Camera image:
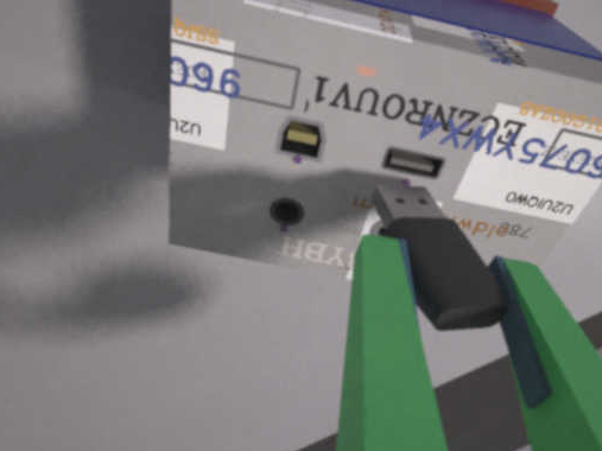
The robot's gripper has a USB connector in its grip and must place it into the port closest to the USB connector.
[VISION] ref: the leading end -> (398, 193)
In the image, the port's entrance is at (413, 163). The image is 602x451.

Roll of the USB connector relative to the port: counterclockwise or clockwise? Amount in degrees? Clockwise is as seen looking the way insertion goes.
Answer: Clockwise, 1 deg

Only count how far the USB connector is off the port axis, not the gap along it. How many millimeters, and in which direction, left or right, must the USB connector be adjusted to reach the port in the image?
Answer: 4.2 mm, right

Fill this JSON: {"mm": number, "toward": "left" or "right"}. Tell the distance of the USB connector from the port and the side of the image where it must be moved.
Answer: {"mm": 4.2, "toward": "right"}

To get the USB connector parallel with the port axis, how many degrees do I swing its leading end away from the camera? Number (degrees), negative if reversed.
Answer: 7

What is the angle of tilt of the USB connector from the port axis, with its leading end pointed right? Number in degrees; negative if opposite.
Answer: -16

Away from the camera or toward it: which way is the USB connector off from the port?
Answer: away

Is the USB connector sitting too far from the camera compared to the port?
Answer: Yes
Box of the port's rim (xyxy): [383, 148, 443, 178]
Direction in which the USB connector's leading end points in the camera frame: [-0.23, -0.60, 0.76]
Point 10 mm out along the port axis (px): (418, 188)
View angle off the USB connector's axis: 44 deg
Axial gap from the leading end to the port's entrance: 6.1 mm
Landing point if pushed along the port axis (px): (396, 177)
